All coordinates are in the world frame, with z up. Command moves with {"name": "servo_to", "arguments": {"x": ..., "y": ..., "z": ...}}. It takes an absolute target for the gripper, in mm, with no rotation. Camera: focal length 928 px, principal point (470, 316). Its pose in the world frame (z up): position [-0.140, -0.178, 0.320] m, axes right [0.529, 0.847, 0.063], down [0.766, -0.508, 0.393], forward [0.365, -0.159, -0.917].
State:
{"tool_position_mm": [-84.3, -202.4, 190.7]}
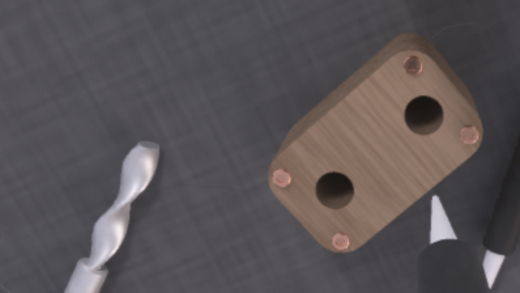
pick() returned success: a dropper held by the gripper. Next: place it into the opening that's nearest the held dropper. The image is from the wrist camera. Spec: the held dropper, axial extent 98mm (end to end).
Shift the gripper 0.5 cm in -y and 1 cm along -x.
{"name": "servo_to", "arguments": {"x": -94.3, "y": -207.4, "z": 190.7}}
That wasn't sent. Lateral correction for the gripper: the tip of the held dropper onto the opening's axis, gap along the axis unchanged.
{"name": "servo_to", "arguments": {"x": -87.6, "y": -201.7, "z": 190.7}}
